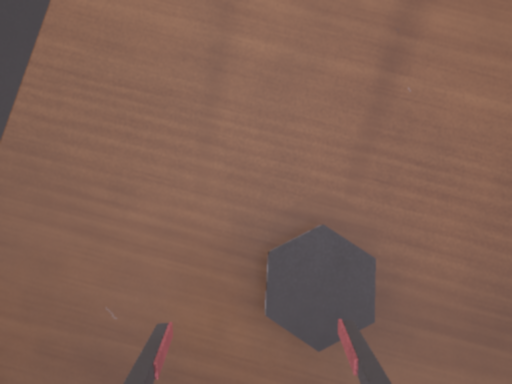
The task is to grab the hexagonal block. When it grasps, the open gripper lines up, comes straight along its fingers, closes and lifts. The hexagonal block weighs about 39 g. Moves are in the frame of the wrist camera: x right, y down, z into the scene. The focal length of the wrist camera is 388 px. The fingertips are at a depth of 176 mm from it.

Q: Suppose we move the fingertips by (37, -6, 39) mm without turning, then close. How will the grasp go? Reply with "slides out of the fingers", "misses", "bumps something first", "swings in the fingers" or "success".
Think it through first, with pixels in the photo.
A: Open fingertips: (255, 292) and (390, 290)
Their height above the table: 8 mm
Way in: clear.
The fingers overlap it by 9 mm from their tips.
Width at the pads: 58 mm
Once gripped, the pads press on it head-on.
Weight: about 39 g
Center of mass: (319, 285)
The pads can hold that.
Answer: success
